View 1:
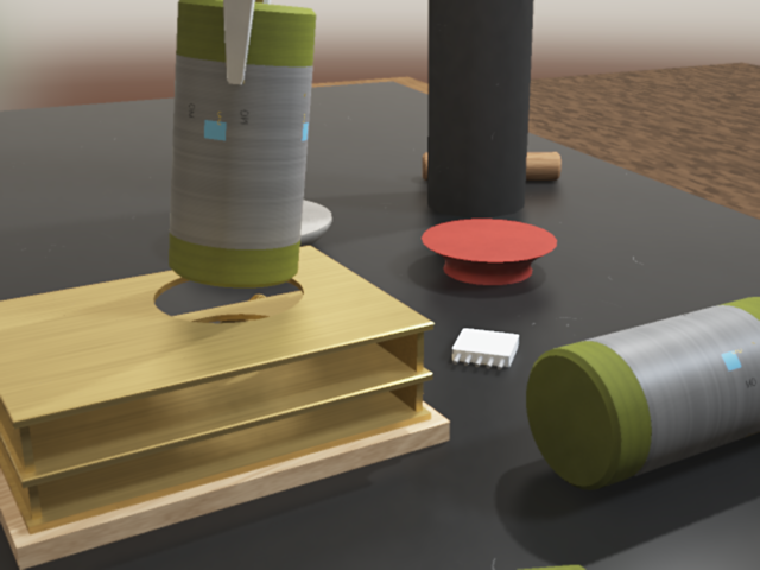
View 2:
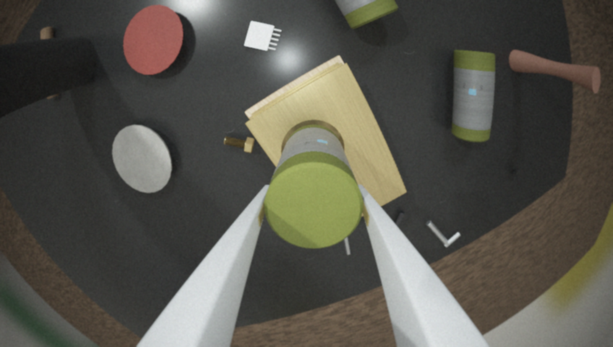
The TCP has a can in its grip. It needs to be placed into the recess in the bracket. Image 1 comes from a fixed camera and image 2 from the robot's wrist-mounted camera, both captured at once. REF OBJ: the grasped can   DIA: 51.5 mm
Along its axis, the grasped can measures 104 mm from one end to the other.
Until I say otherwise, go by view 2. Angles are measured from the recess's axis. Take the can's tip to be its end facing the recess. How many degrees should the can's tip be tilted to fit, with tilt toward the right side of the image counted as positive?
-4°

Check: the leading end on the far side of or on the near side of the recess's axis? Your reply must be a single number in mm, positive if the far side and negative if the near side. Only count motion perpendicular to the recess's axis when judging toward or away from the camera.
-2.3

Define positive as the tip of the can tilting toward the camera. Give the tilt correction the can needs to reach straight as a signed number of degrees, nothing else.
6

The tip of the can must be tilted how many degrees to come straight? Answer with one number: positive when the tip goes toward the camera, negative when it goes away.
+6°
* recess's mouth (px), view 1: (229, 294)
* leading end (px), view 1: (233, 271)
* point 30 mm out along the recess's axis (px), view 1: (225, 223)
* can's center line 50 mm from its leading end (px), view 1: (240, 147)
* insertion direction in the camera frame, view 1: [0.00, 0.93, 0.36]
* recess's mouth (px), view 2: (313, 150)
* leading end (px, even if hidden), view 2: (313, 152)
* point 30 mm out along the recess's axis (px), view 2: (316, 163)
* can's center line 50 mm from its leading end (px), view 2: (313, 172)
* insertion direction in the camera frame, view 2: [-0.08, -0.46, 0.89]
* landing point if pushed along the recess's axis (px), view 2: (312, 148)
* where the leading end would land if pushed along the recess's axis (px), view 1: (234, 293)
